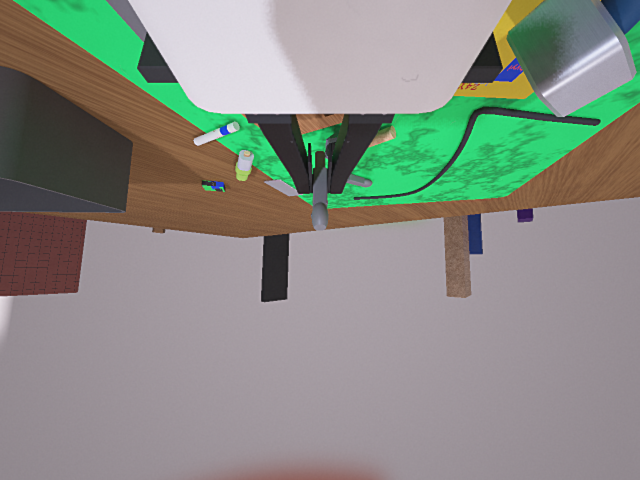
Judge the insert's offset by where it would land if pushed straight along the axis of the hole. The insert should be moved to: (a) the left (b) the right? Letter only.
b
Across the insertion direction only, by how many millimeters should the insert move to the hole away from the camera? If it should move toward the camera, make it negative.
-4 mm
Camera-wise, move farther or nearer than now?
Nearer
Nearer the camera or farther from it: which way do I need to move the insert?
Nearer the camera.
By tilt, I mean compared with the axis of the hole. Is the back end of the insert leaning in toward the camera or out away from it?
toward
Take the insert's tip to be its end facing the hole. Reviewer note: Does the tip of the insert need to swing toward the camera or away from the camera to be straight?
The tip needs to swing 10° toward the camera.
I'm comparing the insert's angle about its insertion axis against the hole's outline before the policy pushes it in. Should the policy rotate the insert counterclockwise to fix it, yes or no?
Yes.
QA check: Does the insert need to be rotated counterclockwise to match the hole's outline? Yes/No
Yes
